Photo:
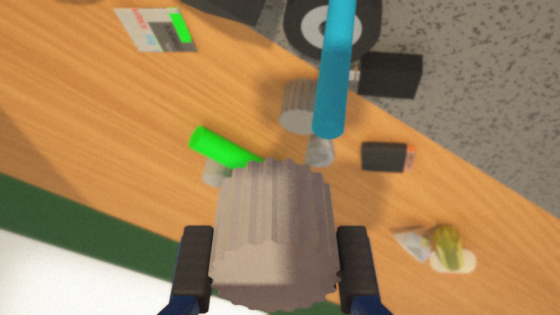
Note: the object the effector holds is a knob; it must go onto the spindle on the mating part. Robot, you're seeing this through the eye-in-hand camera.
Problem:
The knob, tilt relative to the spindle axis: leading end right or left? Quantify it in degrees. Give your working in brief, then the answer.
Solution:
Leading end at (275, 198)
20 mm back along its center line: (274, 268)
If it were straight, that would be at (261, 278)
The difference has a component of 12.7 px right
At about 4.52 px/mm, that's 12.7 / 4.52 = 2.8 mm
Its tail end leans asin(2.8 / 20) = 8° that way, so its leading end points left
So: 8 degrees left

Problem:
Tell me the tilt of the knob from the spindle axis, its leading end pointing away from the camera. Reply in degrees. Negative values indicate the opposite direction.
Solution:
19
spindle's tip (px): (327, 132)
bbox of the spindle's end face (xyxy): [314, 125, 340, 139]
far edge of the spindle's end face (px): (325, 139)
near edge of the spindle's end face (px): (328, 125)
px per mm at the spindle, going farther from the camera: 2.0
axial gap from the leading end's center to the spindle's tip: 20.9 mm
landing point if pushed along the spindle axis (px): (287, 127)
